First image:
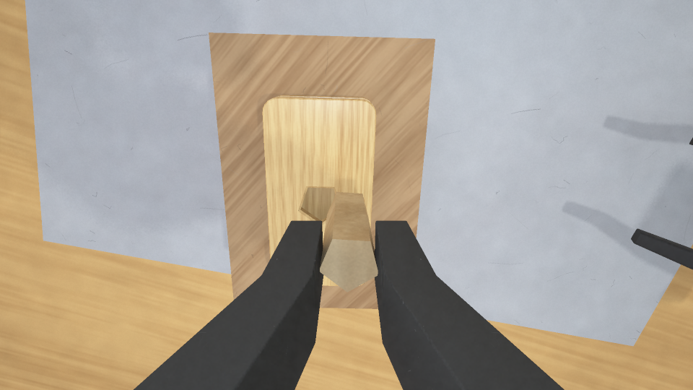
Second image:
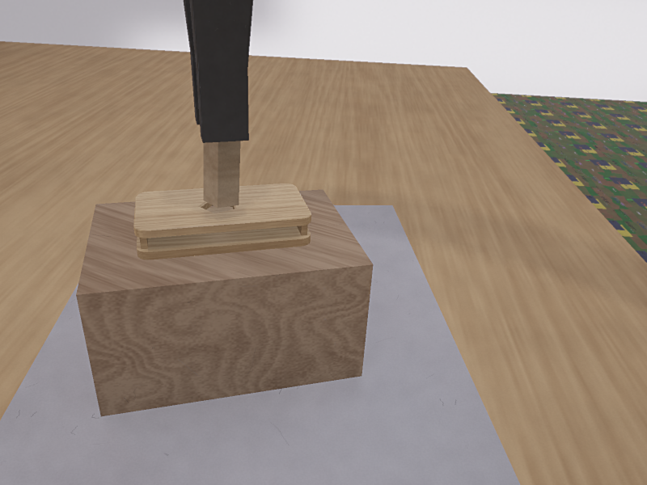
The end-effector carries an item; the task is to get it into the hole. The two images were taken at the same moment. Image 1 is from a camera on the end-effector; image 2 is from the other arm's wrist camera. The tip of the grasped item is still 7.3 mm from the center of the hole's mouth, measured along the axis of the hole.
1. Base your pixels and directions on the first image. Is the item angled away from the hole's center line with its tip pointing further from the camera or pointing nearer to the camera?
Further

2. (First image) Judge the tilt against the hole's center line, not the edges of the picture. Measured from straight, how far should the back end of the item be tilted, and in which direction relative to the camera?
3°, away from the camera

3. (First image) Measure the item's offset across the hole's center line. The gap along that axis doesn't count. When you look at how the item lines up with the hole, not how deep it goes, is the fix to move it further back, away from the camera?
Yes
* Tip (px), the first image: (348, 209)
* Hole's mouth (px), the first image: (320, 204)
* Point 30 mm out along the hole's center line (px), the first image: (313, 237)
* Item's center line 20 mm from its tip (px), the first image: (348, 228)
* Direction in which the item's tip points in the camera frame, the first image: [-0.01, -0.28, 0.96]
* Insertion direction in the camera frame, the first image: [0.00, -0.33, 0.94]
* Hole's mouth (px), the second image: (218, 204)
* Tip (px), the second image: (222, 200)
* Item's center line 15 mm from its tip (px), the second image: (223, 169)
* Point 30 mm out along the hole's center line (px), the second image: (215, 144)
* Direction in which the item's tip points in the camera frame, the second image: [-0.10, 0.88, 0.47]
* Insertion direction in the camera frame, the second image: [-0.04, 0.88, 0.48]
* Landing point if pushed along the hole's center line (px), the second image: (223, 214)
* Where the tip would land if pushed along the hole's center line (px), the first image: (348, 203)
